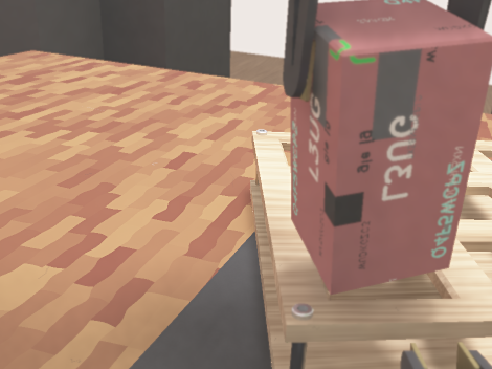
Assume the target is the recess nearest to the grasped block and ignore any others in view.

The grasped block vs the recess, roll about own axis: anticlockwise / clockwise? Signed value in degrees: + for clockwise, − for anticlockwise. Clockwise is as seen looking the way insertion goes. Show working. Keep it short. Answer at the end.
Across its tip, its midline runs from [311, 255] to [417, 233]
Matched to the recess, that would run from [308, 248] to [421, 240]
So it's rolled about 11° anticlockwise
=> -11

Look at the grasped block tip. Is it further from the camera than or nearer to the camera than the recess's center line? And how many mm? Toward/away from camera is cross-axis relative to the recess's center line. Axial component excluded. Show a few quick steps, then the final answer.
Tip at [365, 244], recess at [378, 264]
Gap along the axis ≈ 14.9 mm
Pushed straight in, it lands at [360, 282]
Its miss has a component of 20.6 px nearer to the camera
Scale that way ≈ 1.4 px/mm
Offset = 20.6 / 1.4 = 14.7 mm
=> Nearer, 14.7 mm

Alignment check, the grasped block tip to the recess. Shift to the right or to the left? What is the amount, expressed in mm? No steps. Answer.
Right, 5.3 mm

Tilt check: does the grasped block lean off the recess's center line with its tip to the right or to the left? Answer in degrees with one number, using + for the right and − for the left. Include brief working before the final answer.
Tip at [365, 244]
50 mm back along its center line: [379, 105]
If it were straight, that would be at [387, 95]
The difference has a component of 6.1 px to the left
At about 3.47 px/mm, that's 6.1 / 3.47 = 1.8 mm
Its upper end leans asin(1.8 / 50) = 2° that way, so its tip points to the right
=> 2

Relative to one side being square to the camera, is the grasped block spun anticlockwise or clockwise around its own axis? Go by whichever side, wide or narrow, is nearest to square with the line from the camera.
Anticlockwise

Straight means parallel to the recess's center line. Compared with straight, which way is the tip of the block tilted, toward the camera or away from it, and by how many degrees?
Away from the camera, 11°

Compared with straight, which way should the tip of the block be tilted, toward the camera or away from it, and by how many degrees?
Toward the camera, 11°
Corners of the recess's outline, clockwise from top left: [312, 236], [415, 237], [454, 295], [331, 297]
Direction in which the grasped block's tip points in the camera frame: [-0.02, 0.80, 0.60]
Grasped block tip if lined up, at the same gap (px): [383, 228]
